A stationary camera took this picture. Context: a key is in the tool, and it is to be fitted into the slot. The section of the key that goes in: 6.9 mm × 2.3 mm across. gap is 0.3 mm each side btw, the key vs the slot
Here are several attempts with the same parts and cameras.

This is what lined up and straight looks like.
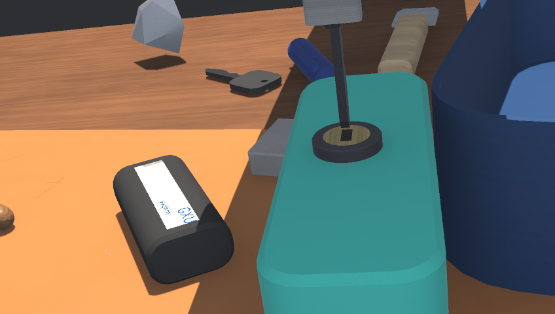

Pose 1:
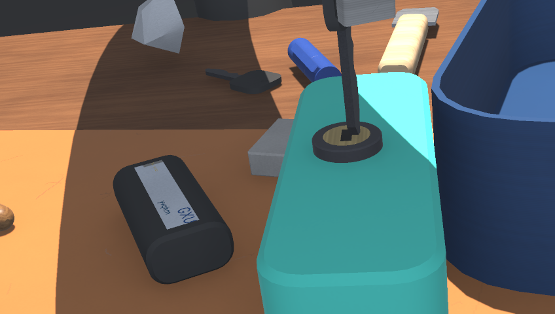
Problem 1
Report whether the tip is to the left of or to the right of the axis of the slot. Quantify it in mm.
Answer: 2 mm right
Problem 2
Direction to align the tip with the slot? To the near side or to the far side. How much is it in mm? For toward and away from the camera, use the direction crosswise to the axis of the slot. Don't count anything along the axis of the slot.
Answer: 0 mm
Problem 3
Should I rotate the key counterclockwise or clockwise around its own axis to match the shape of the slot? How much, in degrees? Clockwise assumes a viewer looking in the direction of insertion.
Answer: 11° counterclockwise
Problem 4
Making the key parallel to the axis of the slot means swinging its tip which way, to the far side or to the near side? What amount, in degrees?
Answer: 5° to the far side
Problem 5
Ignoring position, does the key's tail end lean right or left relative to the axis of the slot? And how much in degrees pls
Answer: 0°
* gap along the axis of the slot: 0 mm

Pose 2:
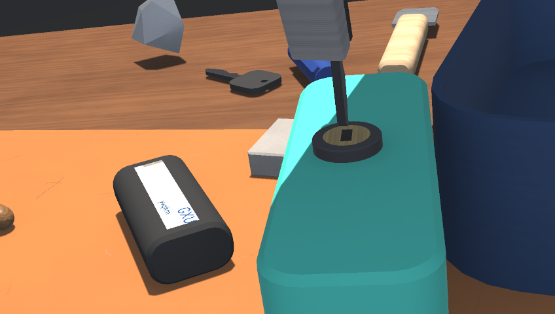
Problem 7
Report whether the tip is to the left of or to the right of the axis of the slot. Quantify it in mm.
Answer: 0 mm
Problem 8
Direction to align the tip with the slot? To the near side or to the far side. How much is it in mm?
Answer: 2 mm to the near side
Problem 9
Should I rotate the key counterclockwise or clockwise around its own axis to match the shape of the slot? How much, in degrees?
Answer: 4° counterclockwise
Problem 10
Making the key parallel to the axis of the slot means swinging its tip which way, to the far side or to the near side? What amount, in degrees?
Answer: 12° to the near side
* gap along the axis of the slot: 3 mm

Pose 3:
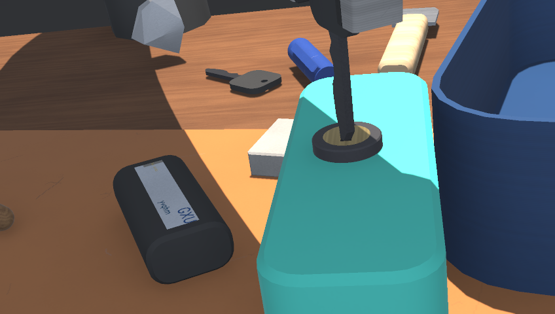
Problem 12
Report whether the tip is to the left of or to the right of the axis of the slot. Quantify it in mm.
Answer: 0 mm
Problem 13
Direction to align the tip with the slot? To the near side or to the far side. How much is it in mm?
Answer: 4 mm to the far side
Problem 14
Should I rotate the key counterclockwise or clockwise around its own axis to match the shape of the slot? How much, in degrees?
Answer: 29° clockwise
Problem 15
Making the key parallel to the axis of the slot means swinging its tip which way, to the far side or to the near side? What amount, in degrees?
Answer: 1° to the far side
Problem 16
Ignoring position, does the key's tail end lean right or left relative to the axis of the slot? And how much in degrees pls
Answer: 1° right
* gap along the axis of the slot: 1 mm

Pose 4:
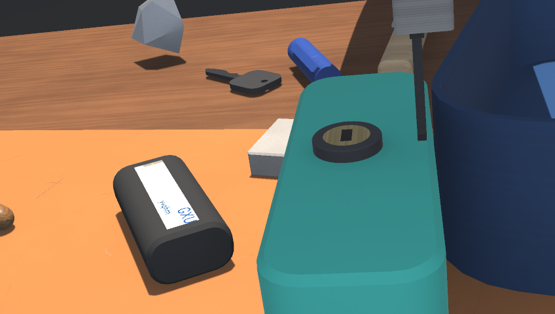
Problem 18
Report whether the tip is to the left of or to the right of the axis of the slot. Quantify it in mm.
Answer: 20 mm right
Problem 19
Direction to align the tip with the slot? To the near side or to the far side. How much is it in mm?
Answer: 7 mm to the far side
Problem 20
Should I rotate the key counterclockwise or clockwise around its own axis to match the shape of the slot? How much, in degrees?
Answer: 0°
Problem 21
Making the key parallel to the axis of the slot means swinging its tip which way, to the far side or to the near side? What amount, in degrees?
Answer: 0°
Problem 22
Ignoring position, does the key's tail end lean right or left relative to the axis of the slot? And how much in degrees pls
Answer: 0°
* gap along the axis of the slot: 0 mm

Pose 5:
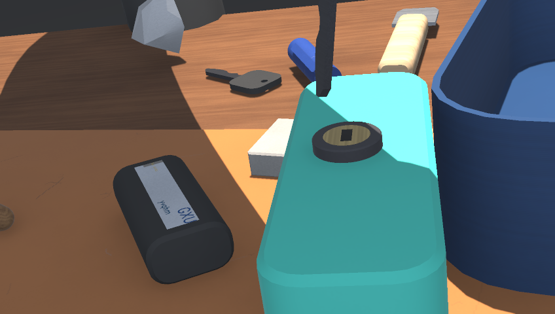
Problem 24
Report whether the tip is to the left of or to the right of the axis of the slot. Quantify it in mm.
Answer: 6 mm left
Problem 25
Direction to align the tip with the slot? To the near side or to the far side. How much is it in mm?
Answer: 2 mm to the near side
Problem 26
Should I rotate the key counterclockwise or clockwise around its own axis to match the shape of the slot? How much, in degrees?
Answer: 27° clockwise
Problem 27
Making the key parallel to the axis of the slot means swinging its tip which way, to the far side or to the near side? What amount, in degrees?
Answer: 4° to the far side
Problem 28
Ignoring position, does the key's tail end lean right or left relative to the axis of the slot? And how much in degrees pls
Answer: 10° right
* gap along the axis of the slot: 11 mm

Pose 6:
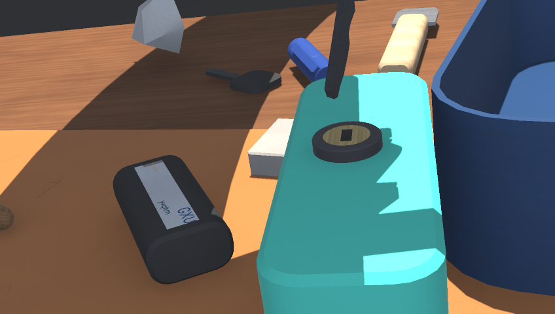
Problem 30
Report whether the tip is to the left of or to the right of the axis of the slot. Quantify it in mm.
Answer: 3 mm left
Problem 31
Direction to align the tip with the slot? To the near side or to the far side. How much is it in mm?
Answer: 2 mm to the near side
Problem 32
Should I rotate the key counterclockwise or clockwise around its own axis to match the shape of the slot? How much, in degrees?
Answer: 24° counterclockwise
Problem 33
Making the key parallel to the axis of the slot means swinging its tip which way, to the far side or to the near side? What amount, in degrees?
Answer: 2° to the near side
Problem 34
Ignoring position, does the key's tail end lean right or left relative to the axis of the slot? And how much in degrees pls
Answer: 14° right
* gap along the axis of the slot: 11 mm
